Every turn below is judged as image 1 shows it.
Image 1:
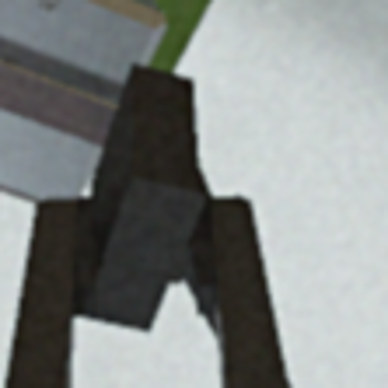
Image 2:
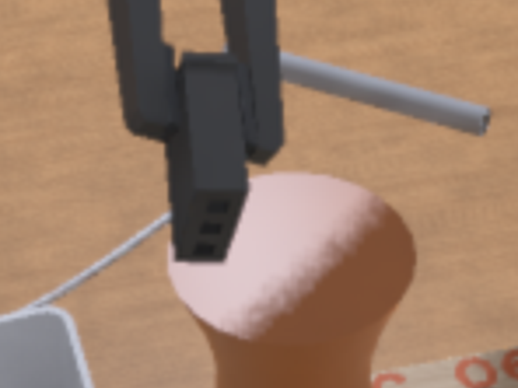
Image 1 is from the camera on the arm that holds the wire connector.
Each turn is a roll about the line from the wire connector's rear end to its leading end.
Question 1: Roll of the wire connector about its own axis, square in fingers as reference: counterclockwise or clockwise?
clockwise

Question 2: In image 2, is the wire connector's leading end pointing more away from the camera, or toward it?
toward
